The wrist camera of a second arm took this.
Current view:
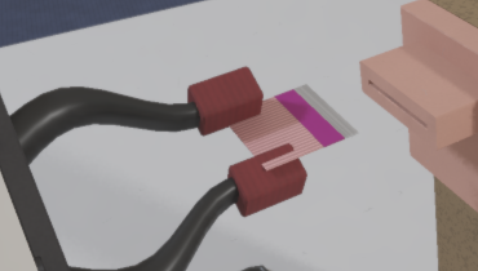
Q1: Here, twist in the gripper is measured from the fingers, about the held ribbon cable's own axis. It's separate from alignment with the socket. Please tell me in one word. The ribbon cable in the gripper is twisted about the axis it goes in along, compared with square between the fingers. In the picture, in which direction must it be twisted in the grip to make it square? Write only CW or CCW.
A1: CW
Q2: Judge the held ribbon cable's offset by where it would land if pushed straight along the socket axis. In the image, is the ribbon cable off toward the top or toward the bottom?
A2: Top
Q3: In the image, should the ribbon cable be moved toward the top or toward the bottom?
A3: Bottom
